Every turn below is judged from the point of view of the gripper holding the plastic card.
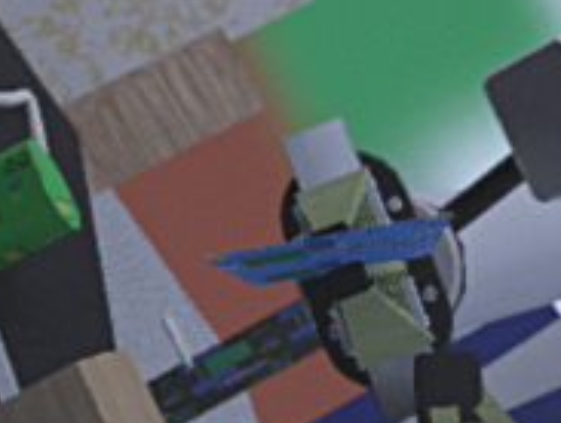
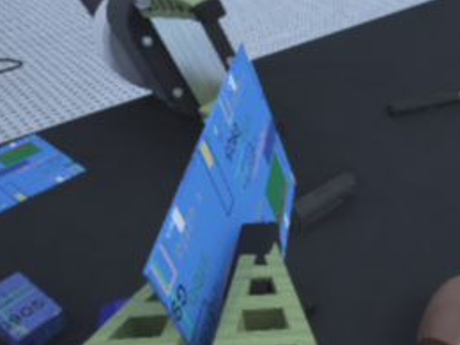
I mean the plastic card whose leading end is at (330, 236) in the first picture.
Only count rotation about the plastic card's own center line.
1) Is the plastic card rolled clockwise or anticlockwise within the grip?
anticlockwise
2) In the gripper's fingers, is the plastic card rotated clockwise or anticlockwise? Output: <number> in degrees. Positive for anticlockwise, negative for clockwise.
11
